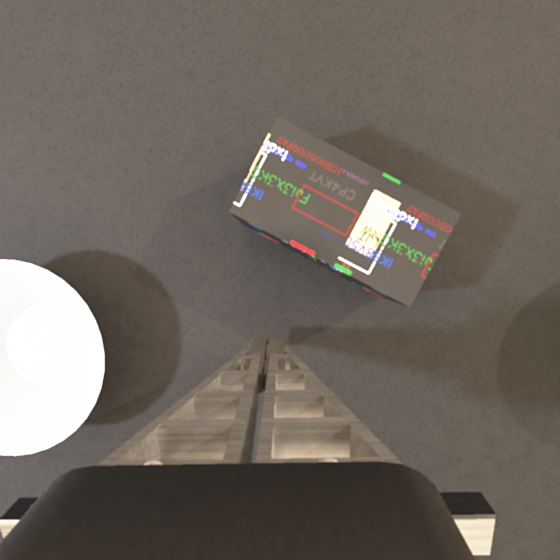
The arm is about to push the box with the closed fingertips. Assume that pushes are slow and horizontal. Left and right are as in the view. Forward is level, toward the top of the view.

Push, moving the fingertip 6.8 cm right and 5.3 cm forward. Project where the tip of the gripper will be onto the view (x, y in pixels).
(410, 236)

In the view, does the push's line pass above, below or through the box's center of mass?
Below it

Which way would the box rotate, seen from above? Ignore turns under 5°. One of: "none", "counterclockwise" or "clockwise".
counterclockwise

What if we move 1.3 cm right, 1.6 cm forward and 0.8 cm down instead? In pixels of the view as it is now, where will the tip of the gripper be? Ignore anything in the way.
(293, 310)

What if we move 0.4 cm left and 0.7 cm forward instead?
(260, 333)
